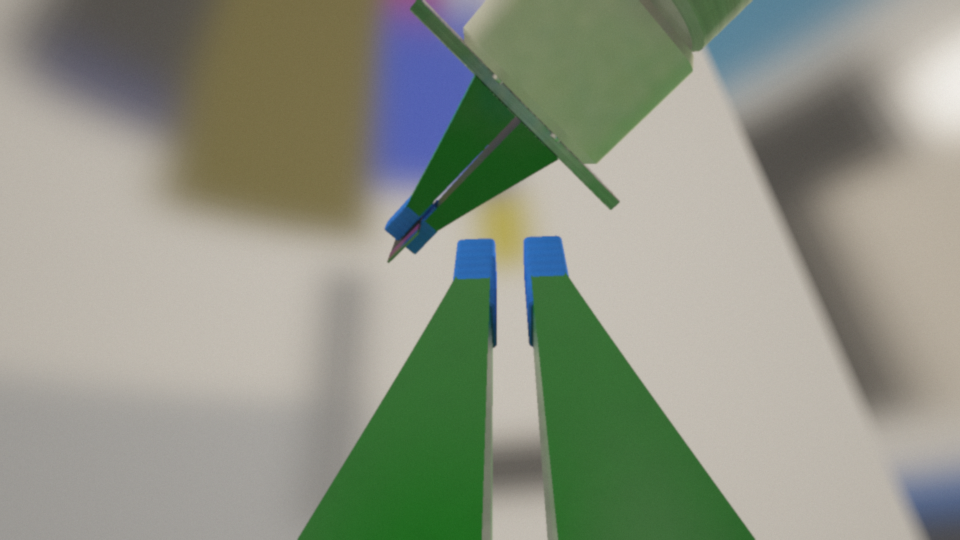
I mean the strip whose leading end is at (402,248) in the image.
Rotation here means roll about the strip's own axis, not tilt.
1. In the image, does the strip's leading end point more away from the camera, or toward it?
Toward
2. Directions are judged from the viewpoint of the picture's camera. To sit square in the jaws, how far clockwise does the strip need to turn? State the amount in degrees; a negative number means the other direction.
-1.5
